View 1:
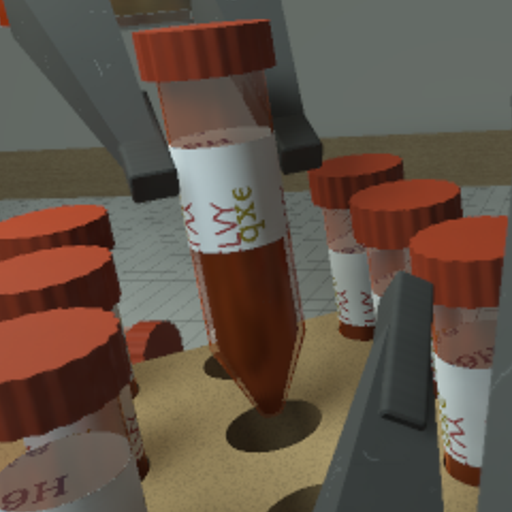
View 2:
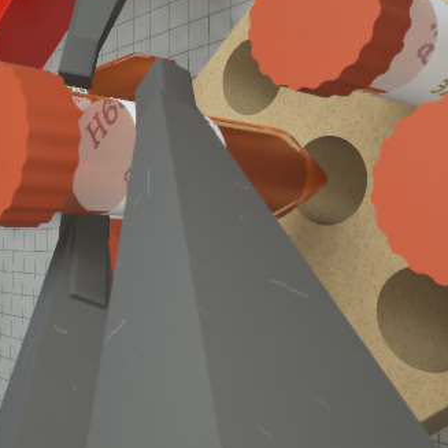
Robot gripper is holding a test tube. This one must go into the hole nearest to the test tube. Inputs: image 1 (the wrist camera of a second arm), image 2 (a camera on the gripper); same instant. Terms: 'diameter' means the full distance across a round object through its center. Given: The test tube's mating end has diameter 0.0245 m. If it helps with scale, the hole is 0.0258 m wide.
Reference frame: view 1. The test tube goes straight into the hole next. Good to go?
Yes. It's lined up and straight, so push it straight in.
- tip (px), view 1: (271, 411)
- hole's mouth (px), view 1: (274, 424)
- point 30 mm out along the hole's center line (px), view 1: (256, 324)
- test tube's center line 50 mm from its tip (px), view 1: (240, 238)
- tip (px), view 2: (317, 179)
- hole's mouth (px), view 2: (326, 180)
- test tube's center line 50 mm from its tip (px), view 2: (190, 165)
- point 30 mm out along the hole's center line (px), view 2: (257, 172)
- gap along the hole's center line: 4.0 mm
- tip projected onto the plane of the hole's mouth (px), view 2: (326, 180)
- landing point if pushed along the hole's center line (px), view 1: (274, 424)

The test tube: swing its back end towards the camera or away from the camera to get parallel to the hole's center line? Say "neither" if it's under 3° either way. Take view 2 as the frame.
neither

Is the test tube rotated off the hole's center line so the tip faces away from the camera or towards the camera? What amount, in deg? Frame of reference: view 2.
0°
